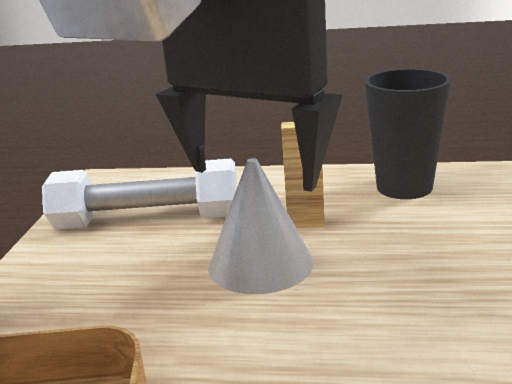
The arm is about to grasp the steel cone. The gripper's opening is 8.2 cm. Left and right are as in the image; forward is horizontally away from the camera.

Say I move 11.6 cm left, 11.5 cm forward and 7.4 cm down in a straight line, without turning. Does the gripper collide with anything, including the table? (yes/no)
yes
